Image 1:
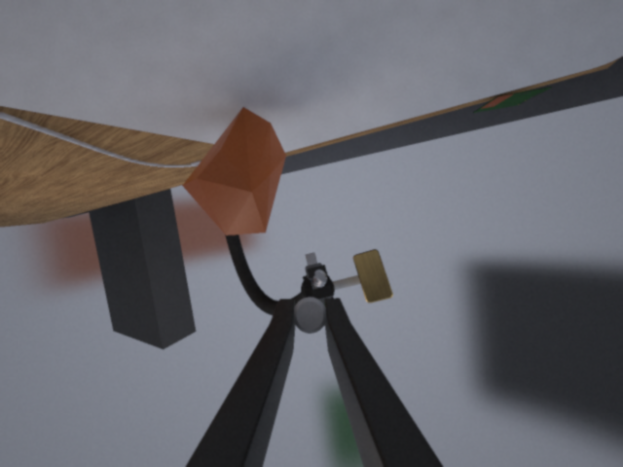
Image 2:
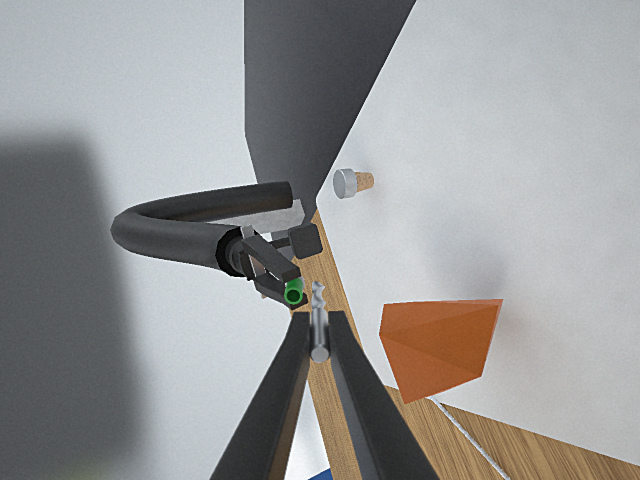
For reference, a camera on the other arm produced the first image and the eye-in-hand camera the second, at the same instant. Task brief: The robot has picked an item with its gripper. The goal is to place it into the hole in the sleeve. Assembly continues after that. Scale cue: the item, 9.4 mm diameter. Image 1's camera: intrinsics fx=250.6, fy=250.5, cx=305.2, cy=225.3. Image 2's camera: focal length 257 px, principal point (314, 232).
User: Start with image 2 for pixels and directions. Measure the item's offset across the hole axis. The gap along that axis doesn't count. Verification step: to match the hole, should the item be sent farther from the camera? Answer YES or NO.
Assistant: YES

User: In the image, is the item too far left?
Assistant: No
